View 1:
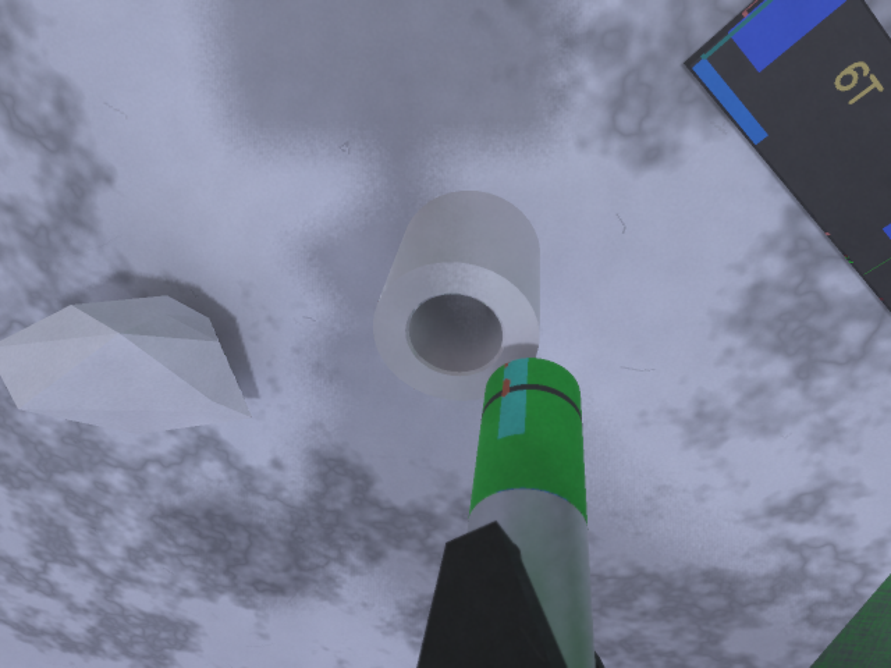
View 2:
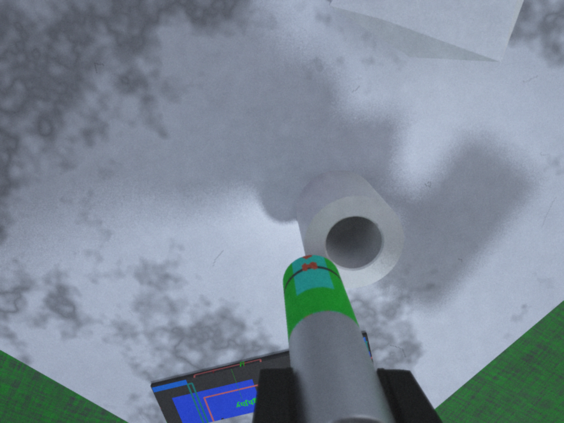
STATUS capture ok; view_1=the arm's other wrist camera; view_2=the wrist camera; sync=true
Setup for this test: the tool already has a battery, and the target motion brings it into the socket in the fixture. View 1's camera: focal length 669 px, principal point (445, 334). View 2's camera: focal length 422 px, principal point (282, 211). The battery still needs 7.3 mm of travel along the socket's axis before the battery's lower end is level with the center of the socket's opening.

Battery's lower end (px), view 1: (532, 394)
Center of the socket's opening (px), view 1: (455, 336)
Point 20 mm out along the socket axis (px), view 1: (442, 401)
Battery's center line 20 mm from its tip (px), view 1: (529, 470)
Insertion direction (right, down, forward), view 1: [0.12, -0.56, 0.82]
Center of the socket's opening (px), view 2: (354, 243)
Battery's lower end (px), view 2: (311, 280)
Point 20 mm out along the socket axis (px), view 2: (368, 272)
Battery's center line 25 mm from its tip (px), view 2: (321, 325)
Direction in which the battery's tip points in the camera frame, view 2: [-0.04, -0.32, 0.95]
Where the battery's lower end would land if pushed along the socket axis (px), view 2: (308, 270)
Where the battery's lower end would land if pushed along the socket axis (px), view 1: (532, 371)
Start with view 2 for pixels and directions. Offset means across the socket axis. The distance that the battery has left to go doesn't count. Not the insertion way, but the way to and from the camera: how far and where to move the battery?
3.8 mm closer to the camera
